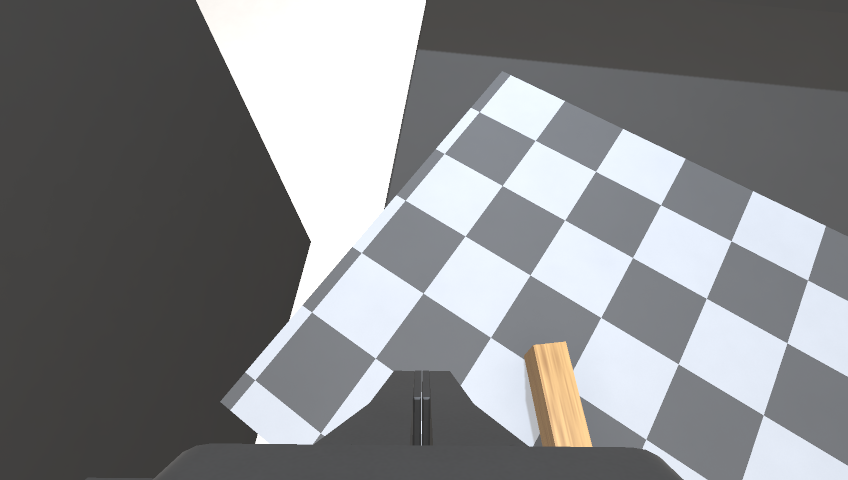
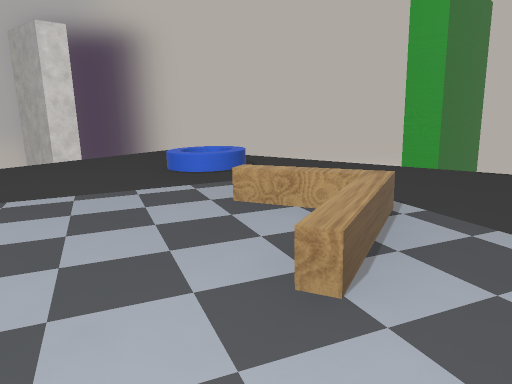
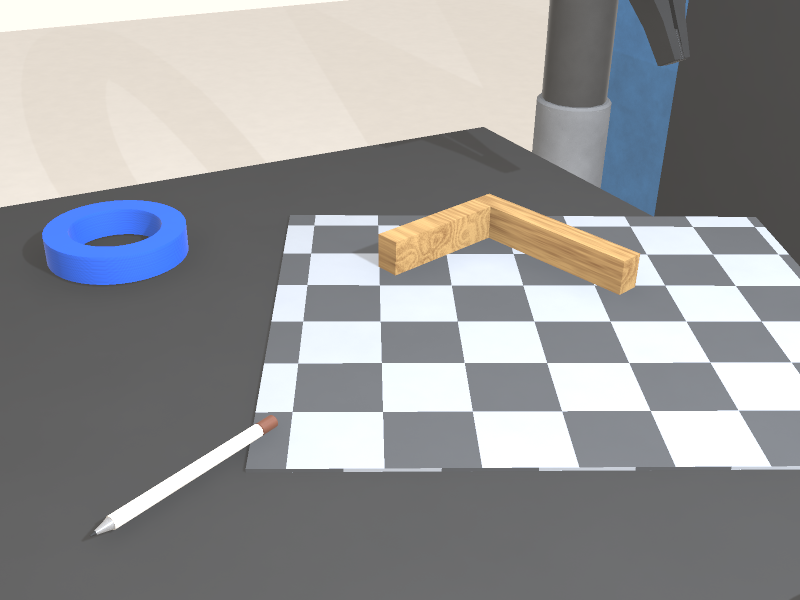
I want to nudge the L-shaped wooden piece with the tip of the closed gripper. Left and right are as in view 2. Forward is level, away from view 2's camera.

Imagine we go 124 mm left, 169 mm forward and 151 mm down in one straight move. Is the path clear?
No
